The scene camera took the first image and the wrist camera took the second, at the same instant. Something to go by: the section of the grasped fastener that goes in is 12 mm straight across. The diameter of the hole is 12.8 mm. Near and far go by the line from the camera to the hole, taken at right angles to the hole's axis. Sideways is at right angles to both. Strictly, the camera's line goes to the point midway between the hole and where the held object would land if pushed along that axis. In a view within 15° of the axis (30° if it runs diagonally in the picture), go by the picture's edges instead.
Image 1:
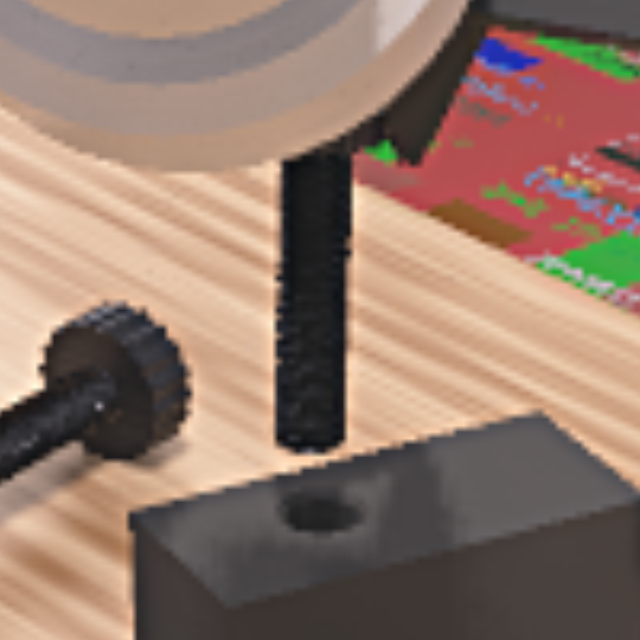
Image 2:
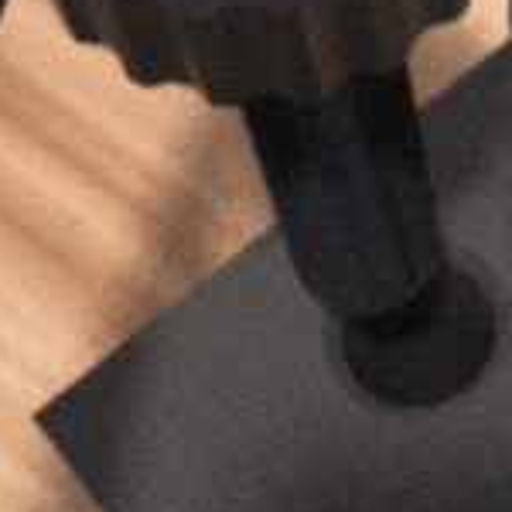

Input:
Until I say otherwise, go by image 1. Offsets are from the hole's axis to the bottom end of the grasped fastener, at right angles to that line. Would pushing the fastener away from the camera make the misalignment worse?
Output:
Yes
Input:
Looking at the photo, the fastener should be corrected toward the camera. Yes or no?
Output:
Yes
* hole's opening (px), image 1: (322, 510)
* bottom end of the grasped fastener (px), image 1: (309, 440)
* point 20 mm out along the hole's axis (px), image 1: (321, 400)
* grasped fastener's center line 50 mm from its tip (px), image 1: (316, 153)
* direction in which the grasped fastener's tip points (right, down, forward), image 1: [-0.07, 0.84, 0.54]
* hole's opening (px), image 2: (416, 326)
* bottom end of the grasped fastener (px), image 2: (365, 244)
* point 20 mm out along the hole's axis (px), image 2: (384, 232)
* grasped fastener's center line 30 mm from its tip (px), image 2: (321, 76)
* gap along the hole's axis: 0.0113 m
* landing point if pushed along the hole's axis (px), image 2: (384, 296)
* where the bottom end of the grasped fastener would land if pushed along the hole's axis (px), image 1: (310, 501)
